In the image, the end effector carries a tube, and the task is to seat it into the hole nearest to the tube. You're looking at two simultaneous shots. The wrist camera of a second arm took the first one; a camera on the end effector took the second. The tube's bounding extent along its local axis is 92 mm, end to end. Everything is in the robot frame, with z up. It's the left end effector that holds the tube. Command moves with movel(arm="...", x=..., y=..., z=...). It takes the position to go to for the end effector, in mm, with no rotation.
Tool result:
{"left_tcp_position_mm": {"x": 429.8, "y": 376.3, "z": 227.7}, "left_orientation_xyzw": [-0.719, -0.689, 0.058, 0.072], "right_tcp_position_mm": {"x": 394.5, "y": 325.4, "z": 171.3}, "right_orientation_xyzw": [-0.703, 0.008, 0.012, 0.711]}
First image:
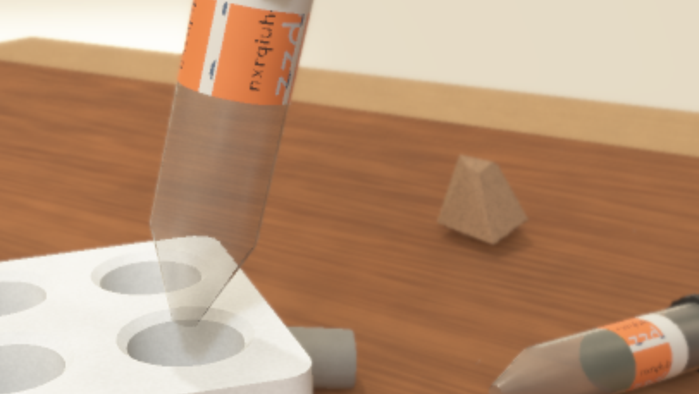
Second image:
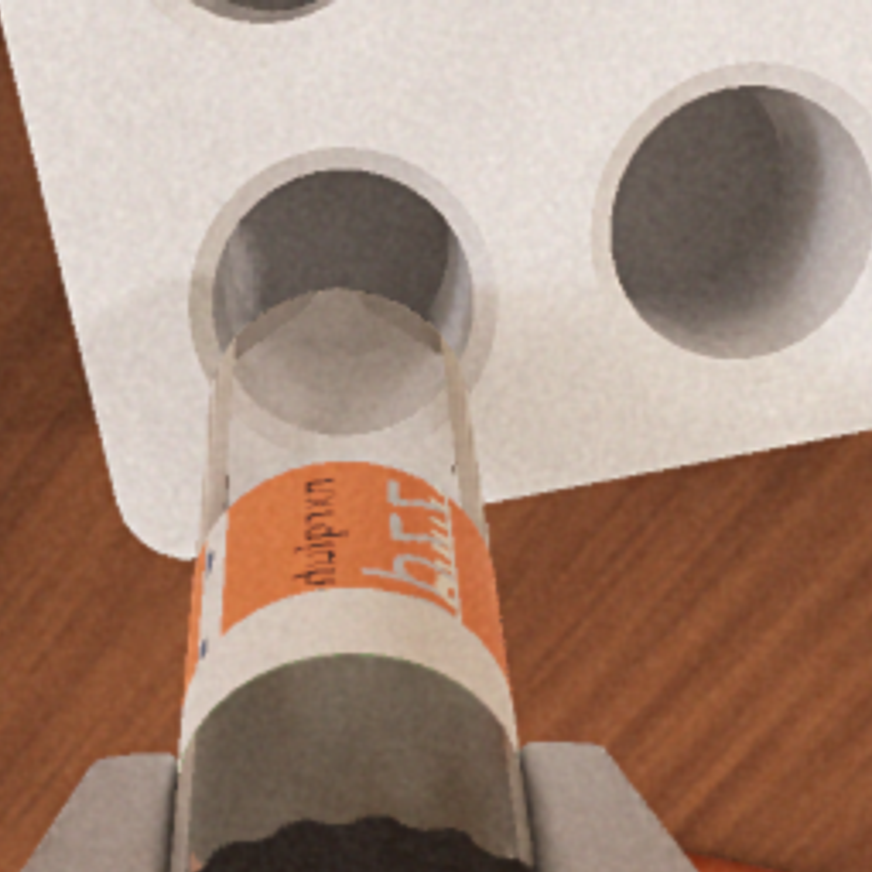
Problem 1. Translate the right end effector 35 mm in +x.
movel(arm="right", x=429.5, y=325.4, z=171.3)
